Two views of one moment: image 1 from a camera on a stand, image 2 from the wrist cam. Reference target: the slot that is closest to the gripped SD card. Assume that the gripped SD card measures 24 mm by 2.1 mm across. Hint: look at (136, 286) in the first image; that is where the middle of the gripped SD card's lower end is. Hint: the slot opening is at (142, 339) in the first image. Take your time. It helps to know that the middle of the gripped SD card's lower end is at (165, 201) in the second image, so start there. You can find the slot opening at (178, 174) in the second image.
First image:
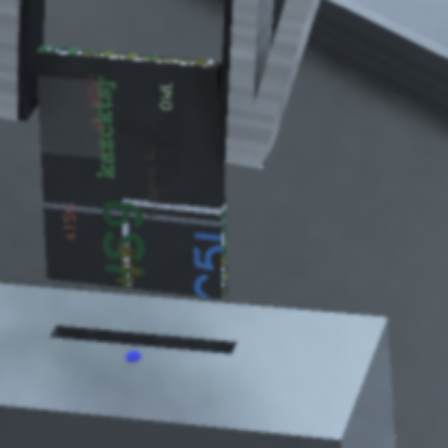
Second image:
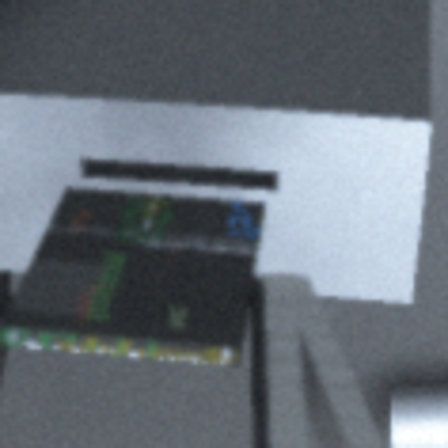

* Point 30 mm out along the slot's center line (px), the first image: (121, 138)
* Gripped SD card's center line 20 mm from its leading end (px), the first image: (131, 143)
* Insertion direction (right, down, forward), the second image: [0.14, -0.64, 0.75]

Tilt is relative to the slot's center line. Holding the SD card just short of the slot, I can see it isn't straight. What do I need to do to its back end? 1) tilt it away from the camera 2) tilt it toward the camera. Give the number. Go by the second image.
1

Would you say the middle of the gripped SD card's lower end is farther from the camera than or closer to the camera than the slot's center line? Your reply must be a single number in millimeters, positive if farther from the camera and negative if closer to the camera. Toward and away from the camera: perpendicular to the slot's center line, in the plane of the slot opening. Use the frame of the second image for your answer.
-1

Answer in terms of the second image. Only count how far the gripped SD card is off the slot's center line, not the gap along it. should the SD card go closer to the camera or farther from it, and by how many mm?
farther from the camera, 1 mm
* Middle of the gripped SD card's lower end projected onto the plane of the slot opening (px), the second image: (175, 167)
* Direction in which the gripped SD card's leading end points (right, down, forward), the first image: [0.04, 0.95, 0.32]
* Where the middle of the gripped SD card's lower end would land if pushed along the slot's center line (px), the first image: (141, 335)
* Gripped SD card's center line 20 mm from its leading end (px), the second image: (138, 285)
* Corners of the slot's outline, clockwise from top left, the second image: (80, 157), (278, 171), (278, 191), (81, 177)
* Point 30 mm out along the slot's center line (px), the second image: (134, 326)
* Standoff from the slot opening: 8 mm
